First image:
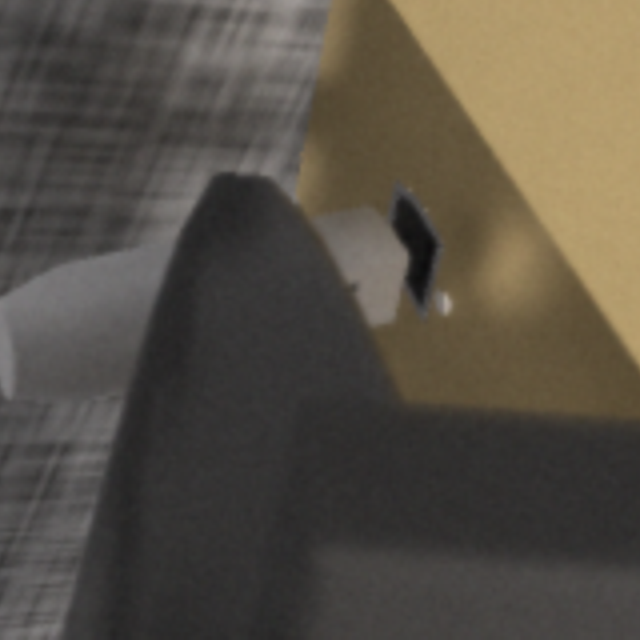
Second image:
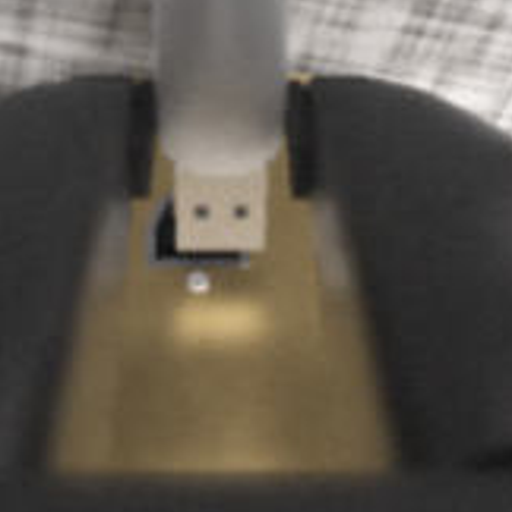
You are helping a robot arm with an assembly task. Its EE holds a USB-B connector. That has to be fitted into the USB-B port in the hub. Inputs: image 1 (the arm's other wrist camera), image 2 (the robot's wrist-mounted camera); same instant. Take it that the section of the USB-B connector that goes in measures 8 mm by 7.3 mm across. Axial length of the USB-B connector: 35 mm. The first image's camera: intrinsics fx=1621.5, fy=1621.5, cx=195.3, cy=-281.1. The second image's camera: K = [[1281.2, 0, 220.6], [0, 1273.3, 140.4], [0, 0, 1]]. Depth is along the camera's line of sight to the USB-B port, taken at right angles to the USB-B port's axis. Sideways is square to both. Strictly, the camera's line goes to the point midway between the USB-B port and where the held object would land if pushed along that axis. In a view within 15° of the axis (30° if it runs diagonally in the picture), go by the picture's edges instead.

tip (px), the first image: (384, 257)
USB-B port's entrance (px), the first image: (411, 245)
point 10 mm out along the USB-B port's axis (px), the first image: (311, 264)
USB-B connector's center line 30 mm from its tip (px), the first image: (61, 335)
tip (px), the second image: (220, 220)
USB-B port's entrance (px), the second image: (197, 229)
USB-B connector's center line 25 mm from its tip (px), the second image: (221, 27)
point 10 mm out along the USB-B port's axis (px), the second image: (196, 159)
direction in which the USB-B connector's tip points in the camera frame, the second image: [0.00, 0.67, 0.74]
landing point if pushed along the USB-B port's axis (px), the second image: (220, 249)
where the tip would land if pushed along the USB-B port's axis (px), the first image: (428, 248)
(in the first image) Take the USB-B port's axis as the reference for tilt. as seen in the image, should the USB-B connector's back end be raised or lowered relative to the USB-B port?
it should be raised.
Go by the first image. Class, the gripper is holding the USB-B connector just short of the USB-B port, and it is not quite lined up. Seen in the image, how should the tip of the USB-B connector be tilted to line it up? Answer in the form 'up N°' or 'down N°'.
down 2°
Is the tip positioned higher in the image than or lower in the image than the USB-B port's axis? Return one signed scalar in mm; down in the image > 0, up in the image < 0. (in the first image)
0.6
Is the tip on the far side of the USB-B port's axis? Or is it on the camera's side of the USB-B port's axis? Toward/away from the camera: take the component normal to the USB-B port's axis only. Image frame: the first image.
camera's side
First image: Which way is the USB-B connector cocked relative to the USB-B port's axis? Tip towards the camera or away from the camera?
away
